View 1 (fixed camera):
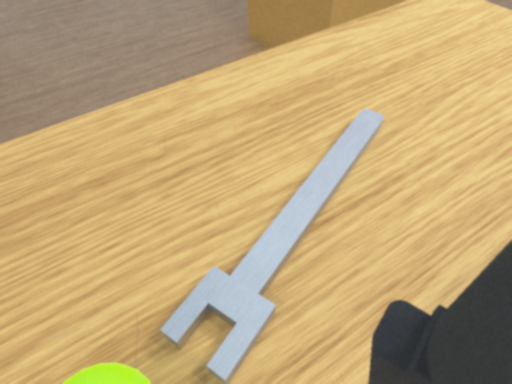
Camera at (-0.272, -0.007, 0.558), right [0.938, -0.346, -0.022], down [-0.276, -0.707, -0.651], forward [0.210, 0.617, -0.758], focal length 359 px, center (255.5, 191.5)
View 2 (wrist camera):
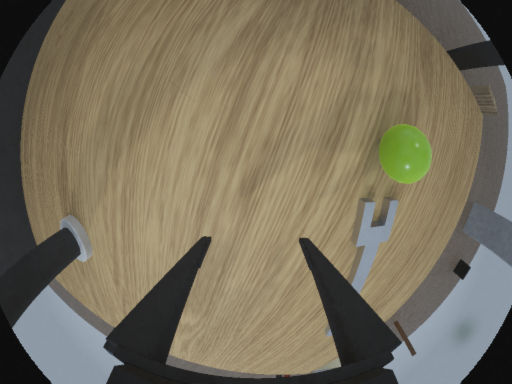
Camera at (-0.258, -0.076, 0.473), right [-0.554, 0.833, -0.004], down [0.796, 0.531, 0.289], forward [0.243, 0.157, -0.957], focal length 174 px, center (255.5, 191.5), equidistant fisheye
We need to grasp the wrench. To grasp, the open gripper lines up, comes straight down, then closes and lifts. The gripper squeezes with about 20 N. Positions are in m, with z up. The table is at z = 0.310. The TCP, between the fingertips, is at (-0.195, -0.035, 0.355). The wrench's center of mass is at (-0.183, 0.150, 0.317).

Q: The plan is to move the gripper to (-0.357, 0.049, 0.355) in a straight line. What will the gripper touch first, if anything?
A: The ball
